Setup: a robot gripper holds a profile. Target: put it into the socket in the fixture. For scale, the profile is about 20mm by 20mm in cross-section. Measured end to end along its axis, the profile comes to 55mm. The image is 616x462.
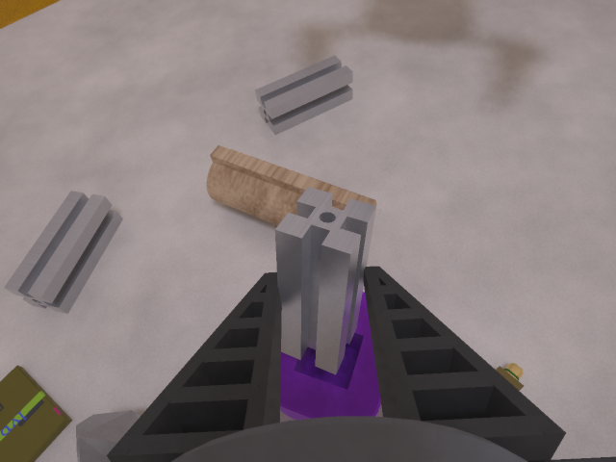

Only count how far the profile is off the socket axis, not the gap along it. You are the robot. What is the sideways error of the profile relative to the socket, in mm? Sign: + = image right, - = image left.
-2.6 mm
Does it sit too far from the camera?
Yes.
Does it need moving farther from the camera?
No.
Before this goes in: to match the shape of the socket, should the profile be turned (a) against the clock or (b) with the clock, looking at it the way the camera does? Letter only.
a
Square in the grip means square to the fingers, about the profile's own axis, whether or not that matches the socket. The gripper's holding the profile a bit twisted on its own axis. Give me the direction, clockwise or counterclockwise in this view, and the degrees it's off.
Clockwise, 26°
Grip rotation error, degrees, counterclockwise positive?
-26°
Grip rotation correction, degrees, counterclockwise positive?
+26°
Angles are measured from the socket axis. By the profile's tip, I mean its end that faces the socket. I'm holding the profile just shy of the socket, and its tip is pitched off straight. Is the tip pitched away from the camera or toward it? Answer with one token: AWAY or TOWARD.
TOWARD
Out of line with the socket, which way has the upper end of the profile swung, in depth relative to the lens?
Away from the lens
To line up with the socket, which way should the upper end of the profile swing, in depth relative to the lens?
Toward the lens
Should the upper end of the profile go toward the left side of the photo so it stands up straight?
Yes
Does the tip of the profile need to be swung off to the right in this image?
Yes.
